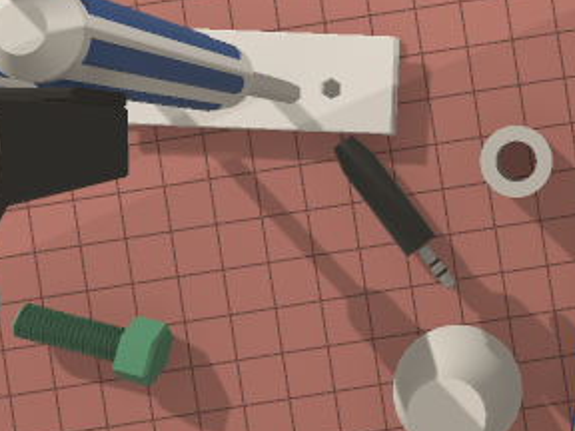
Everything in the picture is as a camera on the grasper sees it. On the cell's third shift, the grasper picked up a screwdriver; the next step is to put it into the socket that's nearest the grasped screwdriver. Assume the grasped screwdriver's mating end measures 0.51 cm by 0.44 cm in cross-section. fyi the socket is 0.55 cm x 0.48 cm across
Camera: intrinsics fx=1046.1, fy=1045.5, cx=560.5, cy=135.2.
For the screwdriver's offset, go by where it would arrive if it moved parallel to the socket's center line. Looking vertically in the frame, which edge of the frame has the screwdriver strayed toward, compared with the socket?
The bottom edge
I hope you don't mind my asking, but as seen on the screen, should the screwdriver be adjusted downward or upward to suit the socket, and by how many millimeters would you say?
Upward, 3.2 mm
